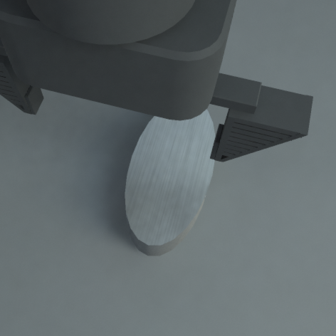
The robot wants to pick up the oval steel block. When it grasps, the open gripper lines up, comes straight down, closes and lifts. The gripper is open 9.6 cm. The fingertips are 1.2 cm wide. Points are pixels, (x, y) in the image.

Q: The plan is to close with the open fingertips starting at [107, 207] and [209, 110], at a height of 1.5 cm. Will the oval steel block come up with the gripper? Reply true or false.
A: false
